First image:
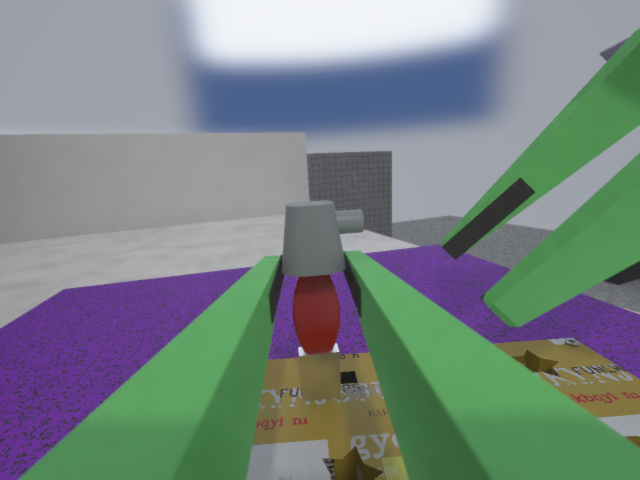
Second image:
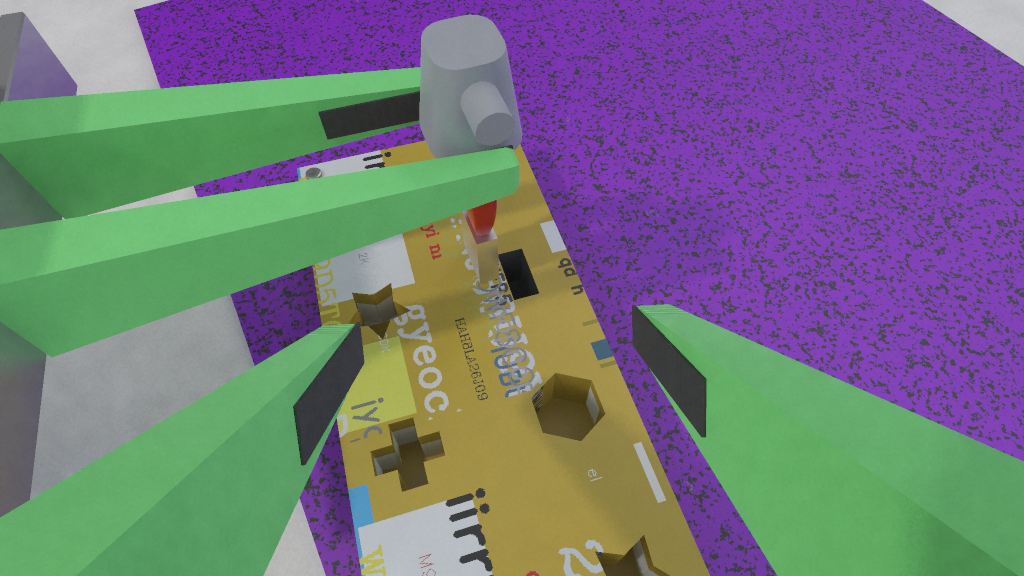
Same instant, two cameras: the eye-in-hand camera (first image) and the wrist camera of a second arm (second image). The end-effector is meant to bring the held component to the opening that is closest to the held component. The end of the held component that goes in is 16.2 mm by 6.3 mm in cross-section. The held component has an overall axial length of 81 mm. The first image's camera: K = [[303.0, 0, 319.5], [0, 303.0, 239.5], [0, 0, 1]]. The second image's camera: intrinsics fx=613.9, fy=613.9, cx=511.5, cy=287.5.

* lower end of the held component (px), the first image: (321, 394)
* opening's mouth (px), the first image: (336, 378)
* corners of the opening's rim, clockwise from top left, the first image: (316, 373), (355, 370), (357, 382), (317, 385)
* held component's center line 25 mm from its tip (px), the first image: (317, 340)
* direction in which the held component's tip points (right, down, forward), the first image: [0.05, 0.97, 0.22]
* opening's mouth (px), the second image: (518, 273)
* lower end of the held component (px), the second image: (481, 262)
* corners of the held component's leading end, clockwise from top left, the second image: (465, 246), (482, 241), (498, 278), (480, 283)
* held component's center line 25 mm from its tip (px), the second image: (477, 211)
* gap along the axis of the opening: 0.4 mm
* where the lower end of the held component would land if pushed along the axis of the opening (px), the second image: (481, 262)
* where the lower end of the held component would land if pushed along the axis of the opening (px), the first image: (321, 395)
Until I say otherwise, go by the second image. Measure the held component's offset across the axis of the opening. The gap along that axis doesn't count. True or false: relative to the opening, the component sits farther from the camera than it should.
True
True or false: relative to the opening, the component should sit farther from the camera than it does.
False
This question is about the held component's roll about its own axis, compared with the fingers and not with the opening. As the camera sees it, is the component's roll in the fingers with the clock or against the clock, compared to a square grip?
against the clock
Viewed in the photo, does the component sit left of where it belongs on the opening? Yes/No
Yes
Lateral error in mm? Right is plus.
-11.5 mm
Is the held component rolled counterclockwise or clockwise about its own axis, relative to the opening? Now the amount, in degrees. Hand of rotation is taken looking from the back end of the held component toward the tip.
3 deg counterclockwise
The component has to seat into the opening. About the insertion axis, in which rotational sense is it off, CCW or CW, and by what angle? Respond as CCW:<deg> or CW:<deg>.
CCW:3
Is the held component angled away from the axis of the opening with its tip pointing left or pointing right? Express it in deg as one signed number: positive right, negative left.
0
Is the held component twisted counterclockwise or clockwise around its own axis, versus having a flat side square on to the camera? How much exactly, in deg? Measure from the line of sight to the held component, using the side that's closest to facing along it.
15 deg counterclockwise
